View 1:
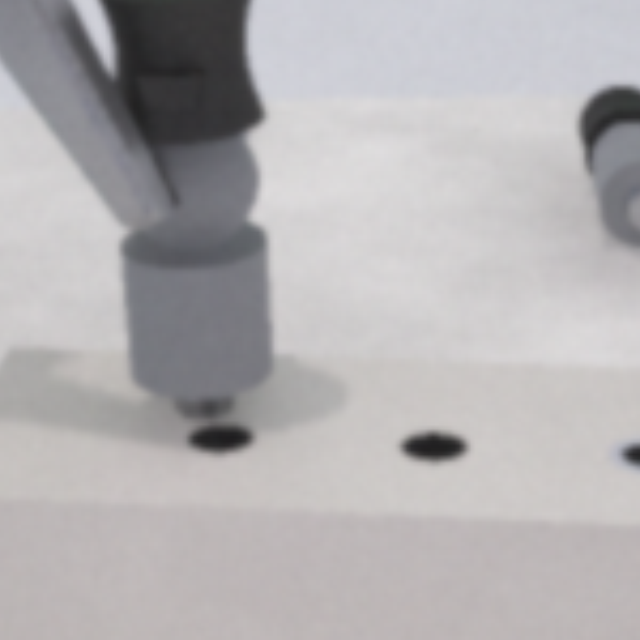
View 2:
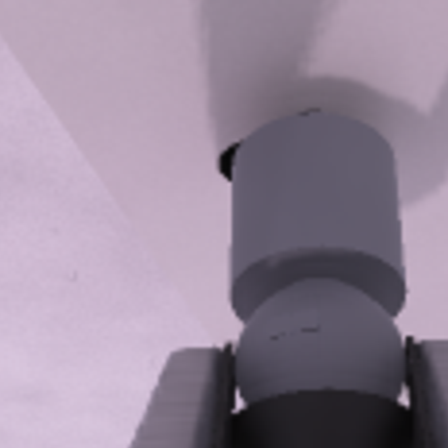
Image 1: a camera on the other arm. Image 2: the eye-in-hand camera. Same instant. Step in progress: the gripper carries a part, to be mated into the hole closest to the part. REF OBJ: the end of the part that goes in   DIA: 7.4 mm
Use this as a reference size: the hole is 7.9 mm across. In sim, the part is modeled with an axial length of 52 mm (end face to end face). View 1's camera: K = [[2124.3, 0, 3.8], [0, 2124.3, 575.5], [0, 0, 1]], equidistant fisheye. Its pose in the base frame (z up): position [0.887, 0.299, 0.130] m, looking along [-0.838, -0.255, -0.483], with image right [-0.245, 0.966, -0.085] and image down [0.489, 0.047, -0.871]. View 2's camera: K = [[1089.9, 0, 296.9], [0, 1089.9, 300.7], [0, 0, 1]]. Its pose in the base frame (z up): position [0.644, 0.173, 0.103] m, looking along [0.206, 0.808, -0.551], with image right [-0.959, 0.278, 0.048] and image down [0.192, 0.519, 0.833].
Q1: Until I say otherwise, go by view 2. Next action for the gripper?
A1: Shift the part 7 mm left and 5 mm away from the camera. Then guide it straight in.
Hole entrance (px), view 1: (220, 438)
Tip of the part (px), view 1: (204, 407)
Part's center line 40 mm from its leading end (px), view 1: (182, 84)
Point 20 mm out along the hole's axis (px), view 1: (213, 276)
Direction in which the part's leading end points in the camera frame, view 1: [0.10, 0.86, 0.51]
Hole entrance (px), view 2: (253, 164)
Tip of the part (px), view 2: (312, 131)
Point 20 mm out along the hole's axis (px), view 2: (258, 316)
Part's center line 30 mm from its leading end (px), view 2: (320, 378)
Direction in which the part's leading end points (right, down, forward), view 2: [-0.02, -0.83, 0.55]
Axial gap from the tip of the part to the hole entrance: 0 mm
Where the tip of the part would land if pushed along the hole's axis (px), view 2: (312, 129)
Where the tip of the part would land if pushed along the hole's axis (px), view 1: (204, 409)
